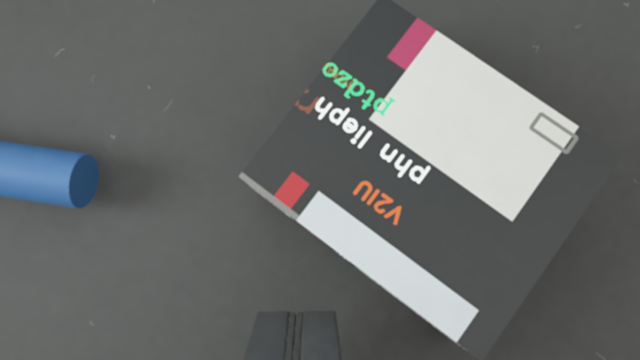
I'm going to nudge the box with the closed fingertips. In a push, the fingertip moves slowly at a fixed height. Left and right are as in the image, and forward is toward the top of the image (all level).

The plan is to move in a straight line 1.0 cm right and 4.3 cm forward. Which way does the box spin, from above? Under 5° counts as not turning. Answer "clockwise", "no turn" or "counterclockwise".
clockwise
